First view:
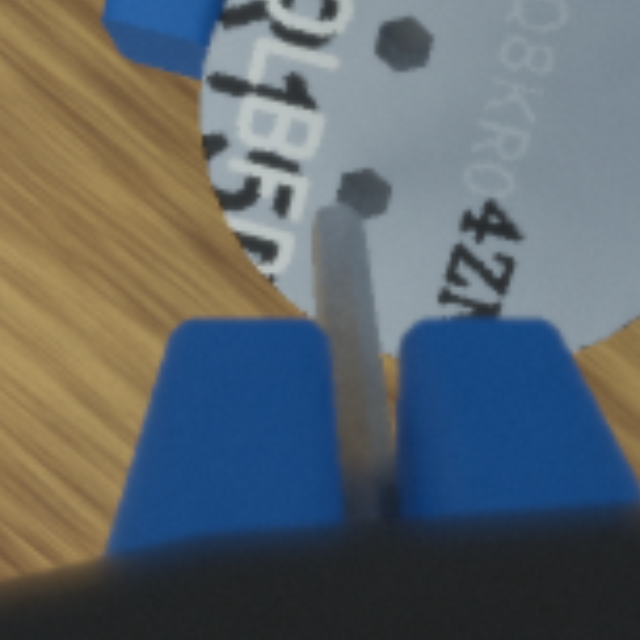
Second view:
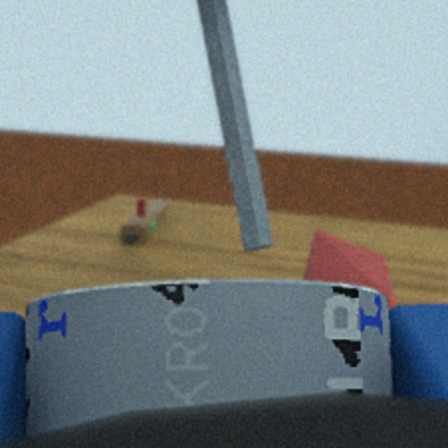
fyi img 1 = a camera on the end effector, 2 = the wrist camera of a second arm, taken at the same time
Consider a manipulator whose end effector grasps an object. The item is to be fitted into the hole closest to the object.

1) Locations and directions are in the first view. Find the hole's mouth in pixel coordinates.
[363, 194]
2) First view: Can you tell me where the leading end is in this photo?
[336, 224]
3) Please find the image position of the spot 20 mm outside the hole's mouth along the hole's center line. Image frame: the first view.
[326, 303]
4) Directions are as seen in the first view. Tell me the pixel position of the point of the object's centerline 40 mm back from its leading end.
[362, 484]
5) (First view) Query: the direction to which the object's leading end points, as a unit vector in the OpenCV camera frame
[0.02, -0.41, 0.91]
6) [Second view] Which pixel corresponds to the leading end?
[259, 248]
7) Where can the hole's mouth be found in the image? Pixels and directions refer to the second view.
[251, 310]
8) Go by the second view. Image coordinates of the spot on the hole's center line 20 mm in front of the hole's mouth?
[246, 159]
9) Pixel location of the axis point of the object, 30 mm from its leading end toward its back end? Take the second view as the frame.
[215, 23]
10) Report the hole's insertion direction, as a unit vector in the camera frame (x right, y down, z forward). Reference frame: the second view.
[0.02, 0.99, -0.12]
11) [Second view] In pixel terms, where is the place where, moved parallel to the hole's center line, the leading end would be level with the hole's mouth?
[261, 310]
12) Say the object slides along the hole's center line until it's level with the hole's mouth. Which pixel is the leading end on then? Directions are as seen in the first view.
[351, 185]
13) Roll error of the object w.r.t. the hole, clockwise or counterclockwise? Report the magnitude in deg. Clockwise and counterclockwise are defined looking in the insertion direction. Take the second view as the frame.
Clockwise, 1°
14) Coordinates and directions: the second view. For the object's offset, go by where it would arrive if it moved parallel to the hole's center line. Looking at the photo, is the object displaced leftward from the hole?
No
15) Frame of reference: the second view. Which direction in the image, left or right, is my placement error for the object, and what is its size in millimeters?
Right, 1 mm
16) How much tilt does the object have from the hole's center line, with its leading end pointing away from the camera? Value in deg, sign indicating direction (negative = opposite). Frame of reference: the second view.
6
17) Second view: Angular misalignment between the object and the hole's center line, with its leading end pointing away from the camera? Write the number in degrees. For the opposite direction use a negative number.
6
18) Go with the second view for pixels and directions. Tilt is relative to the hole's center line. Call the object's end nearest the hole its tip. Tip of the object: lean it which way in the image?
Left
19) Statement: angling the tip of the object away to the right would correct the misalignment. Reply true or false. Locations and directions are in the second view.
false
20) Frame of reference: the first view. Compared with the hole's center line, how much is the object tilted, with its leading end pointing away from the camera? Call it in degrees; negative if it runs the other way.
5
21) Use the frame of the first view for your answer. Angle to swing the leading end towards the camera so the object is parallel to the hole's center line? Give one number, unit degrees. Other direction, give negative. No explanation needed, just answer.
5
